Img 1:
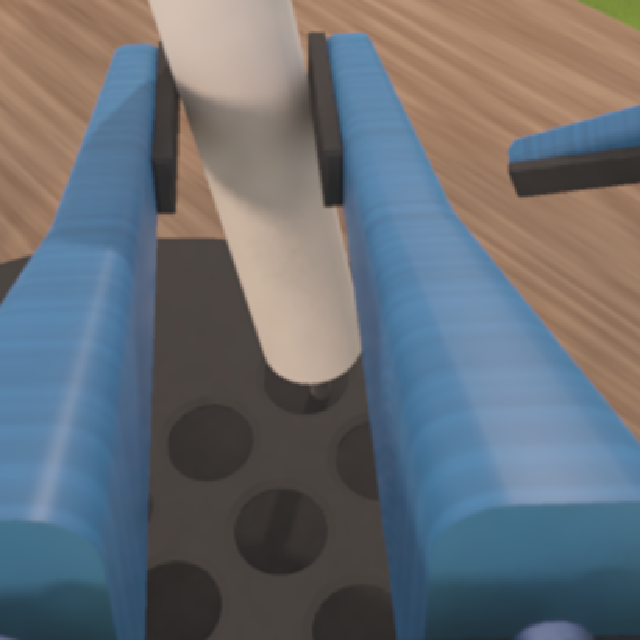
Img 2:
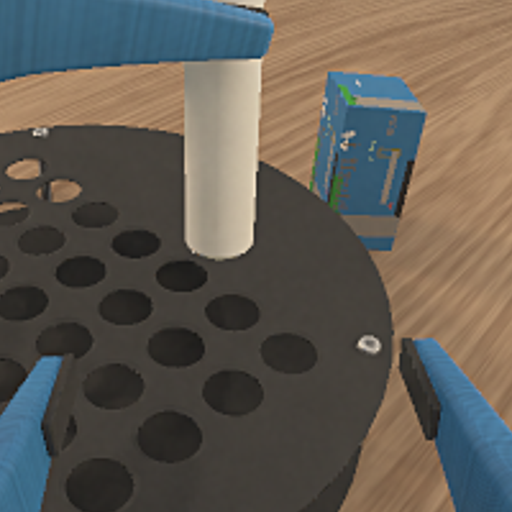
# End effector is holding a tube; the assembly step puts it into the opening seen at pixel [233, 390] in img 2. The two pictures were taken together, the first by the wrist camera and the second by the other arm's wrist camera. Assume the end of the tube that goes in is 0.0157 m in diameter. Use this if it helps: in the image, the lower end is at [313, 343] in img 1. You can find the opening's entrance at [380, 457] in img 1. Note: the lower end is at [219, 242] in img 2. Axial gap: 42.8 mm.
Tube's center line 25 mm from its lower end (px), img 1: [286, 244]
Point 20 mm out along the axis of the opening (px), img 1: [375, 395]
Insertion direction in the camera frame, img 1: [0.16, 0.71, 0.68]
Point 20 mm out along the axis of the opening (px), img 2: [239, 336]
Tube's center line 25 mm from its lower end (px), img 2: [221, 146]
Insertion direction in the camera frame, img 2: [-0.05, 0.64, 0.76]
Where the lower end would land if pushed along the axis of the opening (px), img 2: [209, 367]
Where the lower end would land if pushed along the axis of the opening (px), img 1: [334, 484]

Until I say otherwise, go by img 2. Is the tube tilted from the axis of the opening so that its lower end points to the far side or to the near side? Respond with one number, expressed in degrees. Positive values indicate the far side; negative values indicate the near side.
-3

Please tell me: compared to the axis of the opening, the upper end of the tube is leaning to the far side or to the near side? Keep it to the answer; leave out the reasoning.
Far side

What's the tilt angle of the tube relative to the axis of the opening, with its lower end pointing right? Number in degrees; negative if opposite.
3

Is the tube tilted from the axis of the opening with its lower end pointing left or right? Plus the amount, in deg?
3° right

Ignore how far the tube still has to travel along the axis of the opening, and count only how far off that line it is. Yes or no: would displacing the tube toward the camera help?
Yes

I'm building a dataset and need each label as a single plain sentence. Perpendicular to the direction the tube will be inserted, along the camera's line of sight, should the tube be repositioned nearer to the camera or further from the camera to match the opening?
It should be repositioned nearer to the camera.

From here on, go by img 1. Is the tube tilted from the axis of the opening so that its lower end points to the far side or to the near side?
Far side
